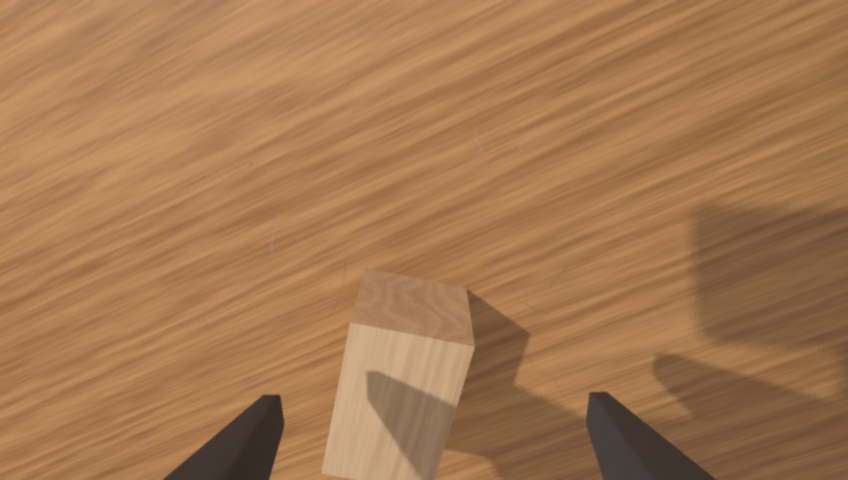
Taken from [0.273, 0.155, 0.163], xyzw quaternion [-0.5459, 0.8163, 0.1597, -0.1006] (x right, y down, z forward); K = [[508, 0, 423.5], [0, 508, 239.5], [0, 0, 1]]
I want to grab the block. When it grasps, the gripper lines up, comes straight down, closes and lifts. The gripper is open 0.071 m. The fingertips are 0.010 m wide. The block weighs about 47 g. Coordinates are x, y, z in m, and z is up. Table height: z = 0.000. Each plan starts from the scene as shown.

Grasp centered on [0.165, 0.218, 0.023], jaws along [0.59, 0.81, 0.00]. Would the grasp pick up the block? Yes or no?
Yes

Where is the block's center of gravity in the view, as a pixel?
[397, 376]

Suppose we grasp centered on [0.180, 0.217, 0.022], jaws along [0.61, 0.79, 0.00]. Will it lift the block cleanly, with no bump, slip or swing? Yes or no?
Yes

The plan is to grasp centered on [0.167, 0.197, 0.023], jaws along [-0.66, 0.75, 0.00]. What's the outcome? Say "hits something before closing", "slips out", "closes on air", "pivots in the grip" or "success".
success

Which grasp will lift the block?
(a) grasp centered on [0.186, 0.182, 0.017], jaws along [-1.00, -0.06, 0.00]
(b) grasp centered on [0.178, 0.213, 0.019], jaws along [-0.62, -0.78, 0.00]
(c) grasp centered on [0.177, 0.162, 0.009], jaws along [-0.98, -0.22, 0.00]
(b)

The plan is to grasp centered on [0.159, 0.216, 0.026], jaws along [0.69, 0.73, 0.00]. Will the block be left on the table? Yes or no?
No

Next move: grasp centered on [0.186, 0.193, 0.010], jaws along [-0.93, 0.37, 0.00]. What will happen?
A finger hits the block on the way in.

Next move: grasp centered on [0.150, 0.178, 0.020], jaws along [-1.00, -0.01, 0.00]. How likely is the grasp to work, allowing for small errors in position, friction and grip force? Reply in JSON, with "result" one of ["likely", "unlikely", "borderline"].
{"result": "unlikely"}

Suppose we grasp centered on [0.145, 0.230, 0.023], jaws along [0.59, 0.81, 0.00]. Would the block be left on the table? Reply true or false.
true

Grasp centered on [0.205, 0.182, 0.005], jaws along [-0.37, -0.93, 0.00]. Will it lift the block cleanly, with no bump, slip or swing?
No

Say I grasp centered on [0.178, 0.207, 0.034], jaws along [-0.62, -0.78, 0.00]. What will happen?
It's held firmly, and lifts cleanly.
